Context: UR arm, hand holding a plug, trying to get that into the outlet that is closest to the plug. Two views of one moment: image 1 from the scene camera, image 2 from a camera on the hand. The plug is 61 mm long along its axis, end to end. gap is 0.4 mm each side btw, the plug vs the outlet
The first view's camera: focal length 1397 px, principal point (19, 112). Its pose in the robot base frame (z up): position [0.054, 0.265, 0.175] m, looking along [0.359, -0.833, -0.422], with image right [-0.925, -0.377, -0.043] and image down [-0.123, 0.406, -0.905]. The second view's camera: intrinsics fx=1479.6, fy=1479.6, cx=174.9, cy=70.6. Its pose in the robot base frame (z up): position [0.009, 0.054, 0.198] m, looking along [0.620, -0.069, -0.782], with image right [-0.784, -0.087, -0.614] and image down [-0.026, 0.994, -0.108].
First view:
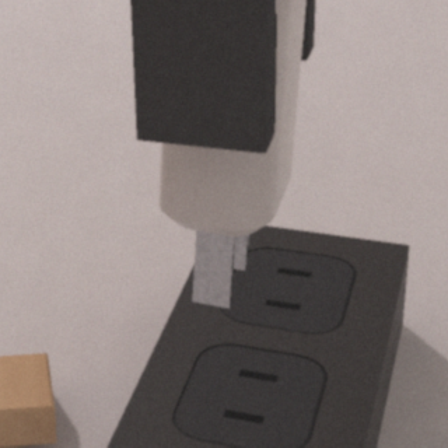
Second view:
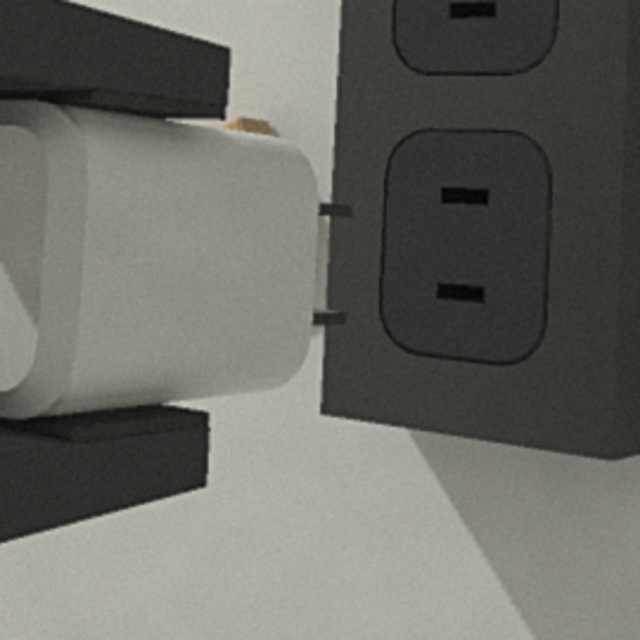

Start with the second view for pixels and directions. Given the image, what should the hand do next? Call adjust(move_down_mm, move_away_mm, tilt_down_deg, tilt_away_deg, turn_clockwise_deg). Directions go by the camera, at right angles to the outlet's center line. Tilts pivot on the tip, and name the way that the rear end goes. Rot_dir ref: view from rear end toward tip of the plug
adjust(-2.7, -5.6, 0, 2, 0)

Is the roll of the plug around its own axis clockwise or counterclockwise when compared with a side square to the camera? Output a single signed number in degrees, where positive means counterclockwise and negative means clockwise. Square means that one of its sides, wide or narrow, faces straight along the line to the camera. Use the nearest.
-3
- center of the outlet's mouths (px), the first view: (251, 395)
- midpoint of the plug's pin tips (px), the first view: (220, 285)
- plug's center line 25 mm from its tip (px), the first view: (228, 156)
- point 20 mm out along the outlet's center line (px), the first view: (254, 301)
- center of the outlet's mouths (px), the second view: (462, 244)
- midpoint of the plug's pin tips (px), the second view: (328, 262)
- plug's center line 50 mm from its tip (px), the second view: (60, 257)
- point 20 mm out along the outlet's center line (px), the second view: (386, 241)
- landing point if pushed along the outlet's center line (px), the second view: (424, 264)
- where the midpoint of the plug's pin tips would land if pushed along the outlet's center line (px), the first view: (217, 400)

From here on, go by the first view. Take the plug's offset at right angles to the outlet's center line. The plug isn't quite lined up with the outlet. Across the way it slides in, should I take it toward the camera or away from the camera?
away
